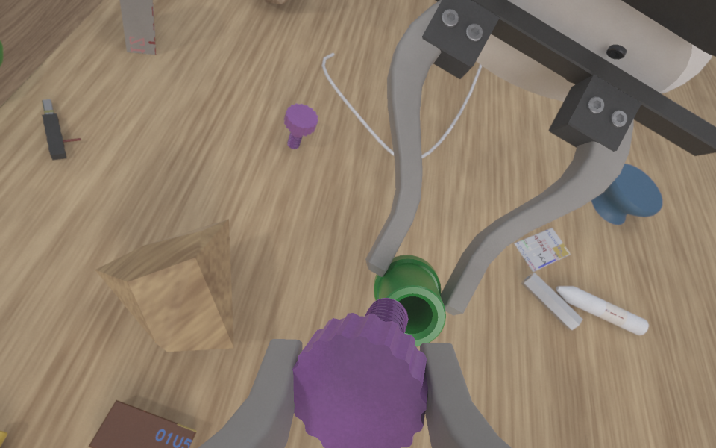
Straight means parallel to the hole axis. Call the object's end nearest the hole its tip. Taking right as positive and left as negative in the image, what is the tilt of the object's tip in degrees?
12°
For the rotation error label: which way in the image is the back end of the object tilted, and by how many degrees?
Left, 12°
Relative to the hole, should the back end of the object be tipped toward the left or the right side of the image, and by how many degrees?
Toward the right side, 12 degrees
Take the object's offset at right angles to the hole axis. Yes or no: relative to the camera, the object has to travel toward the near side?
No
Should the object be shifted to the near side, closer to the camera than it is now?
No
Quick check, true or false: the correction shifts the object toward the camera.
False
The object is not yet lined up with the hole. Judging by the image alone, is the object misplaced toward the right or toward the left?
Toward the left
